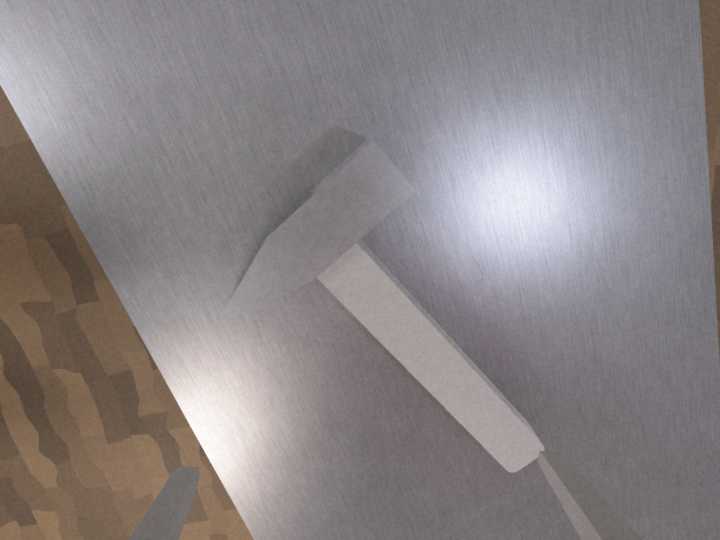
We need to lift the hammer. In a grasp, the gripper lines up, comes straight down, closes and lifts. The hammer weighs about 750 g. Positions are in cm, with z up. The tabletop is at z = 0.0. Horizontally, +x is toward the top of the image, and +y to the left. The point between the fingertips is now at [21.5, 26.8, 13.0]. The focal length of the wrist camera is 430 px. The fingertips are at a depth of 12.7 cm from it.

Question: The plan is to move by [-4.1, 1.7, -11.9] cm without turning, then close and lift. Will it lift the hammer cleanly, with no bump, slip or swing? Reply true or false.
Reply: false

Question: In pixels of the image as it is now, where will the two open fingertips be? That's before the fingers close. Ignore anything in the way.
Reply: [237, 373] and [409, 367]

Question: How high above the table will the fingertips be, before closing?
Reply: 1.1 cm

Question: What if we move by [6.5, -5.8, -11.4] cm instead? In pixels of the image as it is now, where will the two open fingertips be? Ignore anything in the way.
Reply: [369, 189] and [564, 187]

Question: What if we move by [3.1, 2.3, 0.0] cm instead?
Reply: [94, 380] and [469, 368]
